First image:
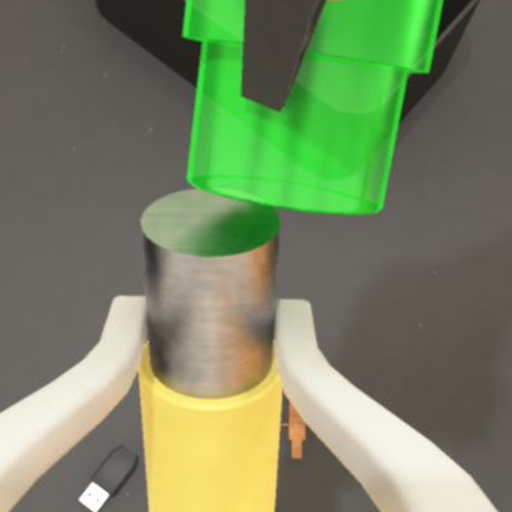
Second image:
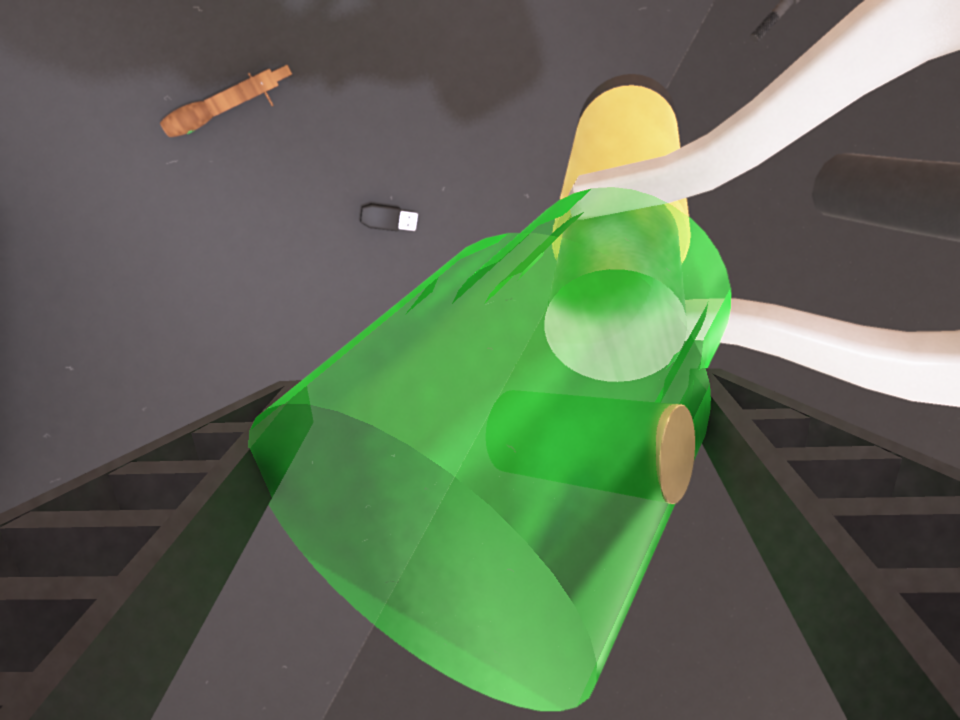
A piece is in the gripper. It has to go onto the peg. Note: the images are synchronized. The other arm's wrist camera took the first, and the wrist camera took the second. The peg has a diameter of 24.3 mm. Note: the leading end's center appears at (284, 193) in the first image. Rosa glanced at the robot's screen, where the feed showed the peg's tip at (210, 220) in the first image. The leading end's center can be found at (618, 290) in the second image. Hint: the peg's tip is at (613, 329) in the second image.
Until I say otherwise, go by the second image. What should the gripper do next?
Swing the piece's tail end 20° to the right, pivoting on its leading end. Move the piece 12.9 mm away from the viewer. Then slide it straight on.
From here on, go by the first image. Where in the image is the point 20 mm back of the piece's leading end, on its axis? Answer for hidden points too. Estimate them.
(303, 67)
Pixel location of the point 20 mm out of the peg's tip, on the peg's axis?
(210, 110)
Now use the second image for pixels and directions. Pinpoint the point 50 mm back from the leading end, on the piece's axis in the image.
(423, 541)
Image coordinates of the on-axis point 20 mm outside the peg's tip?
(608, 409)
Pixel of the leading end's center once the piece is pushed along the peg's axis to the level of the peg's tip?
(619, 264)
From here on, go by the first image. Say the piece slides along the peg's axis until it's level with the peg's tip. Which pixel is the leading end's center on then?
(282, 233)
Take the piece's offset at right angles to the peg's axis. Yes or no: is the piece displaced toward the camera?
Yes
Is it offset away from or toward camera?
Toward
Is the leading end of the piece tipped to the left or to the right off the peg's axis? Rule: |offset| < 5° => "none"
left
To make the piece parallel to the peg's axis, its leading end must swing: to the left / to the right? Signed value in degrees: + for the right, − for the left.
+6
